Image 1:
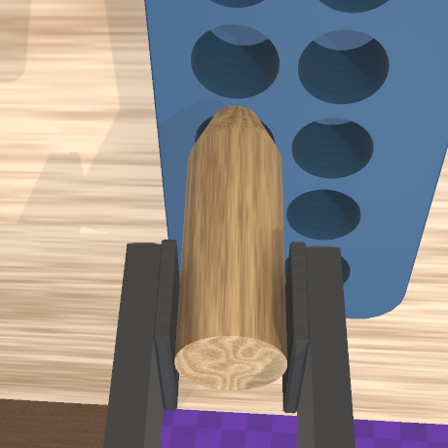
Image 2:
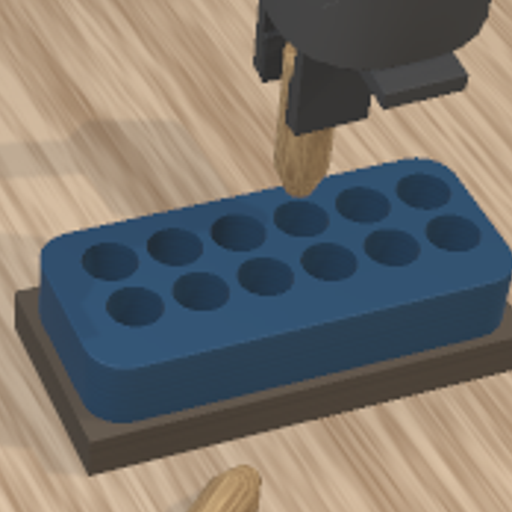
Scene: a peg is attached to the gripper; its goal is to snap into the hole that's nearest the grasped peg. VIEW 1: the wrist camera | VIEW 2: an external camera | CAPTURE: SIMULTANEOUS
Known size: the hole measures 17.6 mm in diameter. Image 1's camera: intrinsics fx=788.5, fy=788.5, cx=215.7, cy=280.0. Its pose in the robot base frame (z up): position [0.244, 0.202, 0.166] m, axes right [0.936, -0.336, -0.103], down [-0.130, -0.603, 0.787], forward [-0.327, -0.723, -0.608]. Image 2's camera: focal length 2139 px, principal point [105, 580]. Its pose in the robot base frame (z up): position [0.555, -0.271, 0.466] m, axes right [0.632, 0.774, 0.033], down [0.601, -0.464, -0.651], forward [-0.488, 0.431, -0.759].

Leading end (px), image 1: [235, 123]
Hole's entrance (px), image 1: [235, 63]
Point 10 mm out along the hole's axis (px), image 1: [230, 96]
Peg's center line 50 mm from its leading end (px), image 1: [231, 355]
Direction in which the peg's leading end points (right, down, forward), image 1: [0.03, -0.82, 0.57]
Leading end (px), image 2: [298, 187]
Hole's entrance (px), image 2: [301, 218]
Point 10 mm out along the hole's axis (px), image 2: [304, 193]
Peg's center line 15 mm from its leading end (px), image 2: [302, 150]
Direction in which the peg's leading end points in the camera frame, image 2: [-0.01, 0.58, 0.81]
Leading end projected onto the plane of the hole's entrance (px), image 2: [294, 223]
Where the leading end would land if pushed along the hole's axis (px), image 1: [241, 76]
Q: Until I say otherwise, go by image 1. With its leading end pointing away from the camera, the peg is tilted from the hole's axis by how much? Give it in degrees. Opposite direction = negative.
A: -2.5
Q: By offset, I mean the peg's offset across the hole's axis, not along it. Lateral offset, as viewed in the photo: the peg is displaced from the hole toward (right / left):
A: Right
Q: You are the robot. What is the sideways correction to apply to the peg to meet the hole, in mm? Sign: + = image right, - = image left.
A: -1.7 mm
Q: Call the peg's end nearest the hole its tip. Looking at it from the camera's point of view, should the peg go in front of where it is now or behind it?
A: front
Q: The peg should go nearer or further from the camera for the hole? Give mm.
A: Nearer, 2.8 mm.
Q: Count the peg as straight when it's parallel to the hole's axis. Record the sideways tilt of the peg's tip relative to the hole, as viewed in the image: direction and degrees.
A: Left, 4.6°
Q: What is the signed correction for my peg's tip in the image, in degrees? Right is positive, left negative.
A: 4.6°
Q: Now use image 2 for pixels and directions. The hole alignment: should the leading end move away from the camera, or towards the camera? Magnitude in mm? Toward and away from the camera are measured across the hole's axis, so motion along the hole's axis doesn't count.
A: Away, 2.7 mm
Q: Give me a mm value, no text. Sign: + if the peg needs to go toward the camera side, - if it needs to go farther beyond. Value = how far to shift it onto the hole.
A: -2.7
